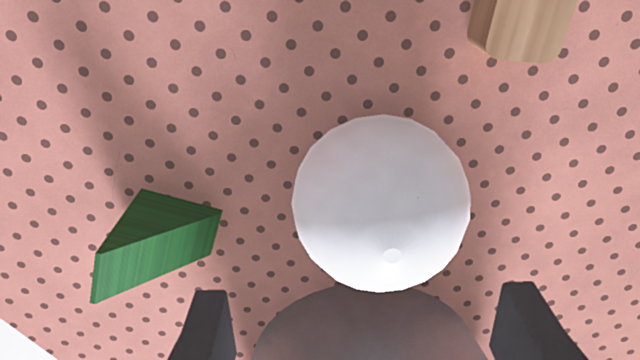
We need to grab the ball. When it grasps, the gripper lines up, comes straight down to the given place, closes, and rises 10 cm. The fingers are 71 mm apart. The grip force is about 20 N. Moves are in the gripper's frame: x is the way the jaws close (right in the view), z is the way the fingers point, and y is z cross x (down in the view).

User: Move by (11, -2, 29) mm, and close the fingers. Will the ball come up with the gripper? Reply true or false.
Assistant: false

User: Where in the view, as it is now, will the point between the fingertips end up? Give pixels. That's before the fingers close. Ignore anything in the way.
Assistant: (389, 245)
